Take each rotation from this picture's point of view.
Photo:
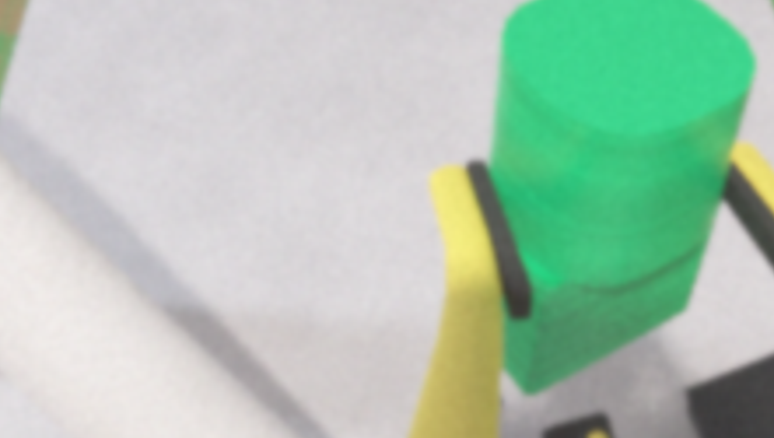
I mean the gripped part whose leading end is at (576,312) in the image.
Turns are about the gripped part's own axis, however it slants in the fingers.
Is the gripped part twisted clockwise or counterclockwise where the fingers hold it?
counterclockwise
